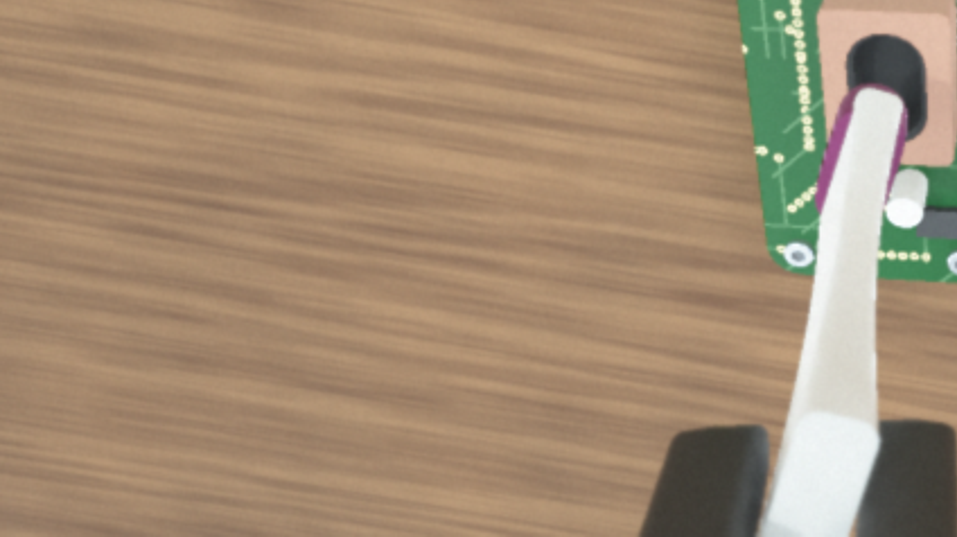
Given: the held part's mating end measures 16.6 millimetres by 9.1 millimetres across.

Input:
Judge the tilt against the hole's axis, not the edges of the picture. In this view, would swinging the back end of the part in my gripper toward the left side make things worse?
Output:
No
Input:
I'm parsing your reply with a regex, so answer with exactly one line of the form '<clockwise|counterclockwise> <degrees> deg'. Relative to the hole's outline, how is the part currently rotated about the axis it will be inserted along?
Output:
clockwise 18 deg
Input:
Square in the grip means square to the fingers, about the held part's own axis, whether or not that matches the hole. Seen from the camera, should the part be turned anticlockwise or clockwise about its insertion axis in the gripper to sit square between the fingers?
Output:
Anticlockwise
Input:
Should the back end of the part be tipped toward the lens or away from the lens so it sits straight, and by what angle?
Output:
Away from the lens, 17°
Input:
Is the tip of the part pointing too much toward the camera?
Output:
No
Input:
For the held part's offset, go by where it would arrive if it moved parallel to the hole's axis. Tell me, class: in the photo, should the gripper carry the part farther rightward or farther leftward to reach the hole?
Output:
It should carry it farther rightward.
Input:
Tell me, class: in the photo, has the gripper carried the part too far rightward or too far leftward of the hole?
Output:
It has carried it too far leftward.
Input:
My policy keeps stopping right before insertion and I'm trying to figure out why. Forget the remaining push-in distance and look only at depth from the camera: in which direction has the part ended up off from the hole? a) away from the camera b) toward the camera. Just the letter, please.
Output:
a
